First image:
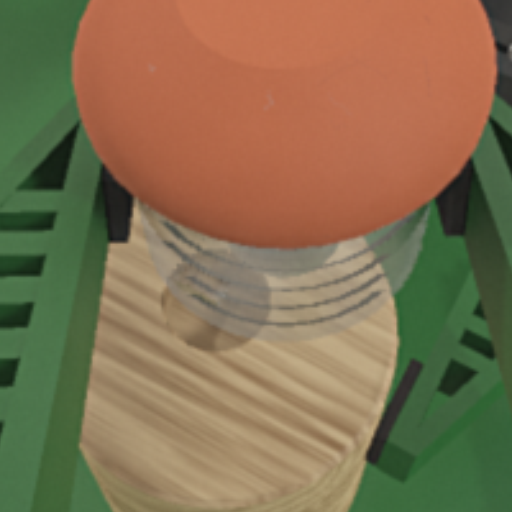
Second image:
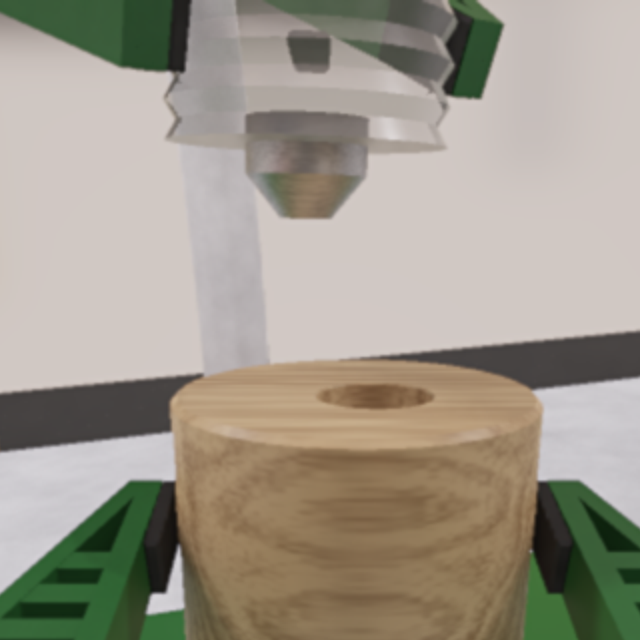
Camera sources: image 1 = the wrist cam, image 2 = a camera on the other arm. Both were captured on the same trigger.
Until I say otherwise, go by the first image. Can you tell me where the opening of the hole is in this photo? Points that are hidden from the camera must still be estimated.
[216, 298]
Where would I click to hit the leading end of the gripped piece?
[283, 241]
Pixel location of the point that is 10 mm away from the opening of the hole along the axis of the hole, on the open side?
[214, 269]
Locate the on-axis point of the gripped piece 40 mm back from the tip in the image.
[283, 39]
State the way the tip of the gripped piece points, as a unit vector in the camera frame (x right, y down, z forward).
[0.02, 0.58, 0.81]
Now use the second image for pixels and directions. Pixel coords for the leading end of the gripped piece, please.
[305, 218]
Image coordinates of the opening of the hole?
[374, 395]
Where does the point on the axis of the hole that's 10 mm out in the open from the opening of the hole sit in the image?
[376, 319]
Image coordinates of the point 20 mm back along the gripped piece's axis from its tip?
[308, 33]
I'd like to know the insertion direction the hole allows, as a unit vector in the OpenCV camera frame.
[0.00, 0.95, 0.32]
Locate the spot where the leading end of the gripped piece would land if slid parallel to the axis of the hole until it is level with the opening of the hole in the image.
[306, 399]
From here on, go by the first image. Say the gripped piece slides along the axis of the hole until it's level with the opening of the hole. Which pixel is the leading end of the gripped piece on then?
[280, 312]
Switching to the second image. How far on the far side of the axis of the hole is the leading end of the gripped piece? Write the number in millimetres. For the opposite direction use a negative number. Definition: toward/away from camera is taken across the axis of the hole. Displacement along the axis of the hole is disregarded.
-2.9
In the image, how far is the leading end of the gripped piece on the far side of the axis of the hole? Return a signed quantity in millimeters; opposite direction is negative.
-2.9
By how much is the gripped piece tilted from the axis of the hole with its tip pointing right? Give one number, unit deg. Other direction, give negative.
-1.6
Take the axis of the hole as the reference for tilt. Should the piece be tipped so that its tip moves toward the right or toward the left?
Its tip should move toward the right.
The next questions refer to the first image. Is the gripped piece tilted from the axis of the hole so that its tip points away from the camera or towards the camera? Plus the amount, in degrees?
towards, 1.4°
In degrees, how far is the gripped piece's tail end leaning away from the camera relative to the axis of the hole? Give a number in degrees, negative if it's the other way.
1.4
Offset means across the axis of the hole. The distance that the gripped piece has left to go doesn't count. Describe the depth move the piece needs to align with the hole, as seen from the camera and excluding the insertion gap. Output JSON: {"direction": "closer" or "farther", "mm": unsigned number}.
{"direction": "farther", "mm": 2.3}
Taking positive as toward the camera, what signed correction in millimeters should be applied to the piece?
-2.3 mm
